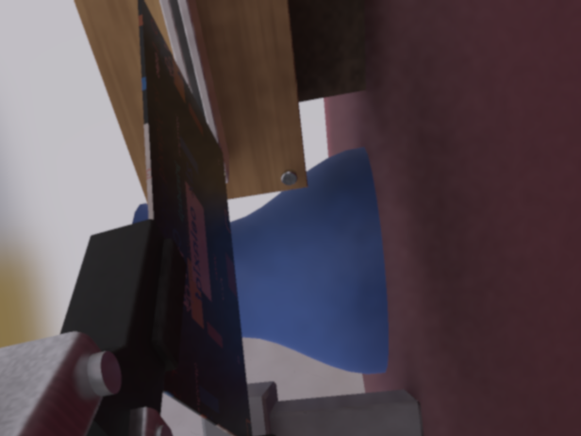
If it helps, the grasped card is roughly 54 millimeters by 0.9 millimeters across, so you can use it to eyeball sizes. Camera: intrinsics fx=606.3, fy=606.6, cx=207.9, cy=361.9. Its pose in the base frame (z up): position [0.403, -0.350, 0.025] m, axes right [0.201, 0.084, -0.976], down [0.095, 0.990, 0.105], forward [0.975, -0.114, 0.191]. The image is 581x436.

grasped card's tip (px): [186, 86]
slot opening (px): [195, 91]
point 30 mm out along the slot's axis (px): [189, 157]
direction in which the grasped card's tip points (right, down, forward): [-0.08, -0.94, 0.34]
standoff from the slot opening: 8.8 mm
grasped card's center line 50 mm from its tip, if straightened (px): [172, 216]
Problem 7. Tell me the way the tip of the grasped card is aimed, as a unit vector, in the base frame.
[0.23, -0.97, 0.04]
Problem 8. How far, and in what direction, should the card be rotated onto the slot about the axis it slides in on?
8 degrees clockwise
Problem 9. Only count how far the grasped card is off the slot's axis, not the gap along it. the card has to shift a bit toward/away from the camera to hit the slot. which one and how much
away, 5.7 mm
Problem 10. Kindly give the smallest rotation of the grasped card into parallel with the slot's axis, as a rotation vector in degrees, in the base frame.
[2, 1, 19]
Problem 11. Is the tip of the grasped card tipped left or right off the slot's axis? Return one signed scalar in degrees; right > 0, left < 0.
-8
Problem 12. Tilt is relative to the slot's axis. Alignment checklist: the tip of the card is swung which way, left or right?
left
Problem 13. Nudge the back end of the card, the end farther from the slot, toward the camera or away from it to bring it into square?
Toward the camera
